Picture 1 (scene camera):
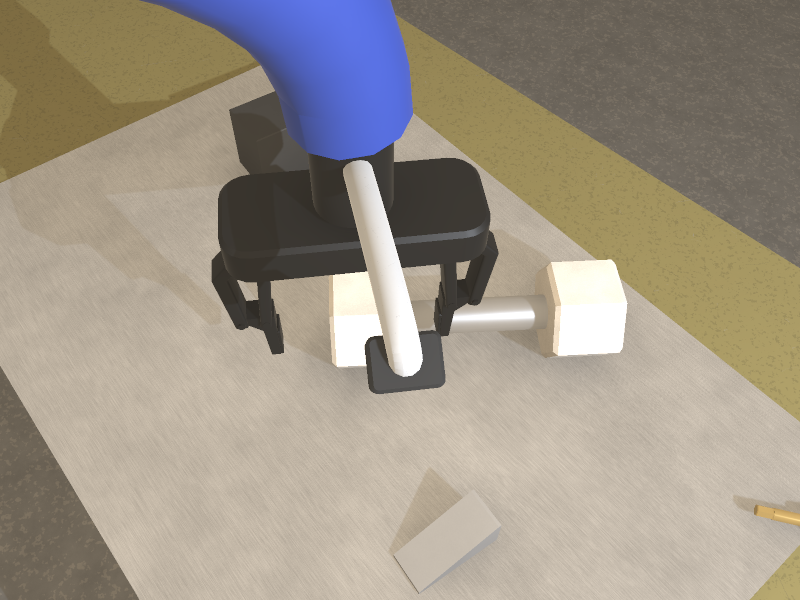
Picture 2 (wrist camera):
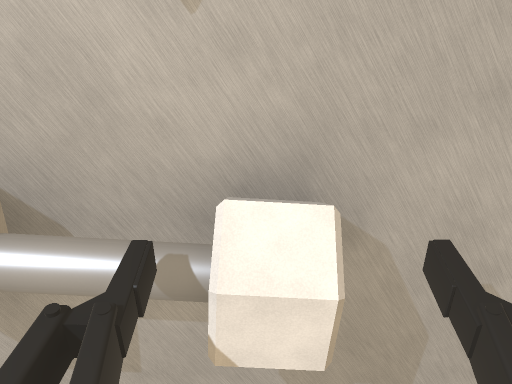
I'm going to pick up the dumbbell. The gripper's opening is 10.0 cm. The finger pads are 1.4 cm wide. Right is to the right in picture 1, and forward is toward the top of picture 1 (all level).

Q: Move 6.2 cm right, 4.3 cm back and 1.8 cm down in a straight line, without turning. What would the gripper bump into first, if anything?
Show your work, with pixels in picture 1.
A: Path of the gripper's tip: [360, 336] to [454, 407]
Height above the table: 4.6 cm to 2.8 cm
Nothing is in the way.
Answer: Nothing
